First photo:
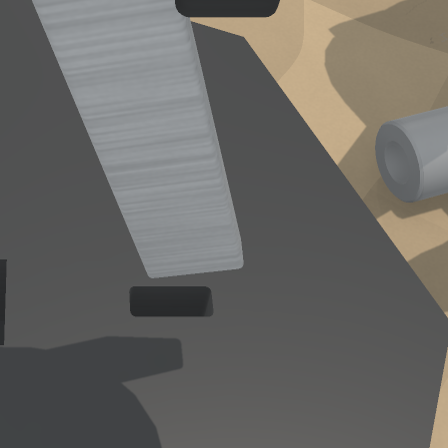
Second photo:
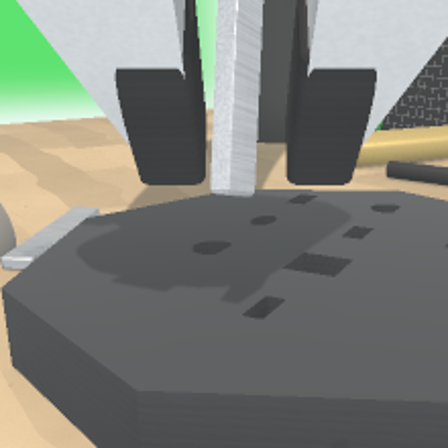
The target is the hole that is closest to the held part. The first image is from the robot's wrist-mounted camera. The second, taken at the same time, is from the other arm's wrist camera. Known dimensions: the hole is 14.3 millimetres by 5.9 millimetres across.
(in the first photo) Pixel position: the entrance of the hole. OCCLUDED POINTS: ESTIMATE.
x=171, y=301
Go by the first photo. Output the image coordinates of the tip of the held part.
x=195, y=259
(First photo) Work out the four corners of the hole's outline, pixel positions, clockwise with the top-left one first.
x=128, y=286, x=210, y=286, x=214, y=316, x=130, y=316
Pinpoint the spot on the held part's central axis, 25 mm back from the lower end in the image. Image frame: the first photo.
x=167, y=172
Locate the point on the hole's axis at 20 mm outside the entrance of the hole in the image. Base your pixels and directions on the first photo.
x=184, y=239
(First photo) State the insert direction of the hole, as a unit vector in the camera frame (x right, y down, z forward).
[-0.04, 0.62, 0.78]
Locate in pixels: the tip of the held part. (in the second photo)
x=232, y=195
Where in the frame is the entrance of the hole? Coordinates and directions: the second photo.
x=264, y=307
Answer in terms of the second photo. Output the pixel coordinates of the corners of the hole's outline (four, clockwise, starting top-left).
x=240, y=315, x=266, y=295, x=286, y=299, x=262, y=319
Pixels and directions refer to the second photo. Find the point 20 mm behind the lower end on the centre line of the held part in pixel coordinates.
x=236, y=113
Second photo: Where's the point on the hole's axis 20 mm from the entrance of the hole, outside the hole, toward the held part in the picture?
x=264, y=231
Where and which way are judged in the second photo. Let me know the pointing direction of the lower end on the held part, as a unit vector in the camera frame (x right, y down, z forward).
[-0.04, 1.00, 0.05]
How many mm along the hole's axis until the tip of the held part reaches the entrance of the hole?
28.2 mm
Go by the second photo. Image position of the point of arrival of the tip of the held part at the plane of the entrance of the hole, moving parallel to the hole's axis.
x=234, y=301
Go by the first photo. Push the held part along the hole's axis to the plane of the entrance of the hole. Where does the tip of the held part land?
x=174, y=347
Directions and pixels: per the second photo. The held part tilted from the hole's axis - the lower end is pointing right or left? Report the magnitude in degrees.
3.2° left
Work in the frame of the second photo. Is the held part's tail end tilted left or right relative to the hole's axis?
Right
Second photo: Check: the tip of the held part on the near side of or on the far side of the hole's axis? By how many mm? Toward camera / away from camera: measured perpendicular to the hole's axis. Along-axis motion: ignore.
4.1 mm to the far side
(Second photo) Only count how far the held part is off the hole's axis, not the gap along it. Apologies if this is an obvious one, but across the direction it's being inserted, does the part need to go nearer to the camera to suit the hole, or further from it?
nearer
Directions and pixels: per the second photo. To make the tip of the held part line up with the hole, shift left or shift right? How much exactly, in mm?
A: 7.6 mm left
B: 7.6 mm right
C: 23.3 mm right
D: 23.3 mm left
B
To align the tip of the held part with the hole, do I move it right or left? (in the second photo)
Right
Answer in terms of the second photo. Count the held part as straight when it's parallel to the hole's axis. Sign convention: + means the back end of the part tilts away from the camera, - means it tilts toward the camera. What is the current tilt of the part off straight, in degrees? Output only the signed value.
+15.8
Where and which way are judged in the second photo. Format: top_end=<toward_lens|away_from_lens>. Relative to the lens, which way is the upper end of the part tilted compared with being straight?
top_end=away_from_lens
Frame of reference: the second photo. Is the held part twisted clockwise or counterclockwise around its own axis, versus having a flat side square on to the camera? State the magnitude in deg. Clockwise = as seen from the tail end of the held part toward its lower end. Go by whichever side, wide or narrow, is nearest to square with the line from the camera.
29.8° clockwise
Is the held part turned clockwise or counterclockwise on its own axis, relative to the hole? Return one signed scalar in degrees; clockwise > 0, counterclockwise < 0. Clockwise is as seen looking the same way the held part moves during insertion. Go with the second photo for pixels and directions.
1.0
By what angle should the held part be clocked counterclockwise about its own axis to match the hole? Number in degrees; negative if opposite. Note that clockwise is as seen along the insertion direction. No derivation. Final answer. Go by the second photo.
1.0
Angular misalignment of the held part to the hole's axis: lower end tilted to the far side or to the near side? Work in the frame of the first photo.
Far side
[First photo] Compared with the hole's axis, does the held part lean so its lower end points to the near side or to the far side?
Far side
